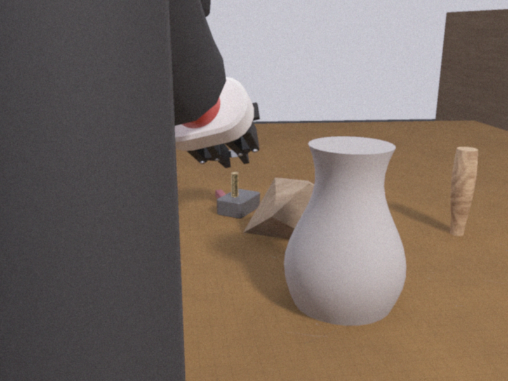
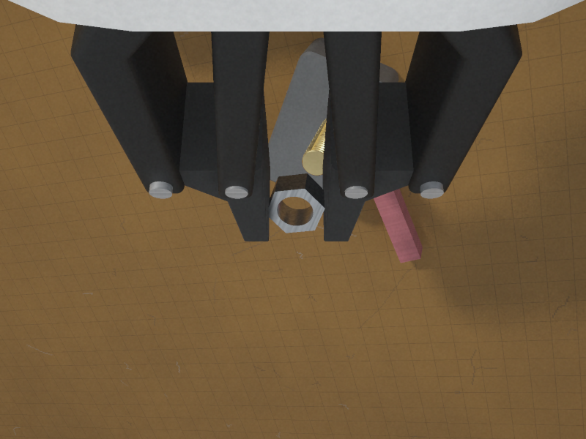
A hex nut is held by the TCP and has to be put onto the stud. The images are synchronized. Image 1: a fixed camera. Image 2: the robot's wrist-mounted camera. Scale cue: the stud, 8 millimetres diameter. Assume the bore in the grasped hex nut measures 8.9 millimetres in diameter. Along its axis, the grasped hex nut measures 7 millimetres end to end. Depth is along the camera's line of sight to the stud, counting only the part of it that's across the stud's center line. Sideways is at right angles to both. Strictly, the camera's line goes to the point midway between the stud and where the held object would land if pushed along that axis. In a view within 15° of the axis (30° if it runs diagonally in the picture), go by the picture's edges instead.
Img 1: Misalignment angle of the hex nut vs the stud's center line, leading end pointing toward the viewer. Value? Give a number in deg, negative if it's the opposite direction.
8

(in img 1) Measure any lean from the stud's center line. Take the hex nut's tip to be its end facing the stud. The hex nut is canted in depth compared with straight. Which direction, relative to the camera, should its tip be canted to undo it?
Away from the camera

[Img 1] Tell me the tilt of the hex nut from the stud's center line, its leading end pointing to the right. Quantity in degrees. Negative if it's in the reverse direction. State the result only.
7

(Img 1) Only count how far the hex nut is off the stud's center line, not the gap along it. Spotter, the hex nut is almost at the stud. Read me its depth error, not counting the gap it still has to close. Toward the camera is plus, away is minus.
-0.6 mm

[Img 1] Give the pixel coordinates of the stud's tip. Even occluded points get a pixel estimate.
(234, 172)

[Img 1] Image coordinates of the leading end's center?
(235, 156)

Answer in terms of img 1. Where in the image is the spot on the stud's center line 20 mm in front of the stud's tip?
(234, 154)

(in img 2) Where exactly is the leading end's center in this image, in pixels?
(298, 195)

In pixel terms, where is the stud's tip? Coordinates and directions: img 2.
(315, 163)

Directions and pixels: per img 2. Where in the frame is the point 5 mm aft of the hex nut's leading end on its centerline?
(295, 207)

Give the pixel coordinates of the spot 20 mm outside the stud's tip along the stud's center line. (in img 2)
(296, 198)

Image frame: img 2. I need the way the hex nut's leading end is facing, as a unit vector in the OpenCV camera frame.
[0.11, -0.62, 0.78]

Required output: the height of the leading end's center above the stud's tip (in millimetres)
17.3

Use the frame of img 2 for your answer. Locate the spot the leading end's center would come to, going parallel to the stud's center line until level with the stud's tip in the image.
(313, 165)

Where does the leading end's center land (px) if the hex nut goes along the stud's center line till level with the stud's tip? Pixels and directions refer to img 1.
(235, 172)

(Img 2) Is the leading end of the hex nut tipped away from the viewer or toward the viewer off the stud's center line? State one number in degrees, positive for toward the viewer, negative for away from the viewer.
3

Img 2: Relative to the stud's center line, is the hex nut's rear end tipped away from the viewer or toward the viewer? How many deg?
3° away
